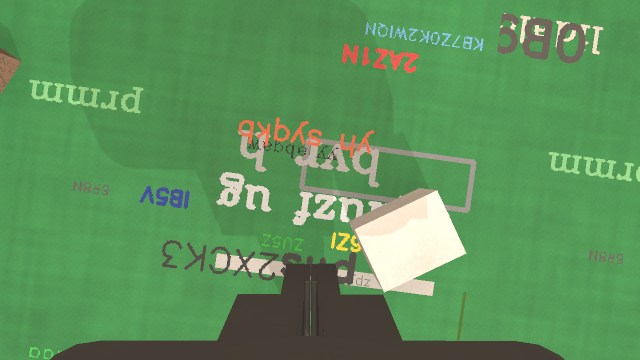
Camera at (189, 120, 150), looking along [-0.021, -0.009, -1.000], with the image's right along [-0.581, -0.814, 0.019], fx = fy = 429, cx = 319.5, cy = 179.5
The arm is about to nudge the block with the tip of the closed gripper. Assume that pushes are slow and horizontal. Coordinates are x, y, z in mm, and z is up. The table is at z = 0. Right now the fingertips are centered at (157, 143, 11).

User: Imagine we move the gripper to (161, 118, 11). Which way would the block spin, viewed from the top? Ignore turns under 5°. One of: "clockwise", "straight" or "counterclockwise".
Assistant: clockwise
